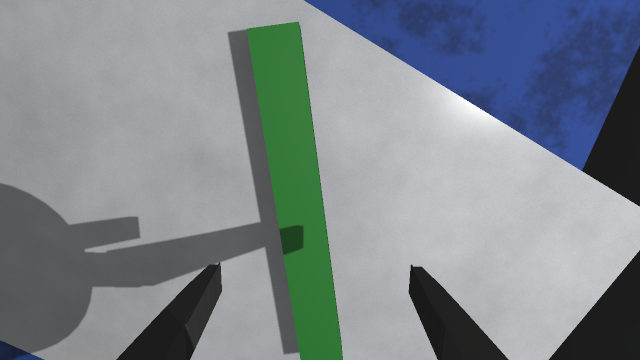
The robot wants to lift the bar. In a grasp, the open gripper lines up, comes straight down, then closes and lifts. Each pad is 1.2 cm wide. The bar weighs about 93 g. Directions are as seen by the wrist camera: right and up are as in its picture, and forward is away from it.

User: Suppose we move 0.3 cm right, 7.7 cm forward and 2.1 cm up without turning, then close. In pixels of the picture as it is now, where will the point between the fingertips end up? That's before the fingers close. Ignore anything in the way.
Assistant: (322, 207)

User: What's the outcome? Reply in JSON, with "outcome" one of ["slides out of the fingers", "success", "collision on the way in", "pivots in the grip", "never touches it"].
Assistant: {"outcome": "success"}
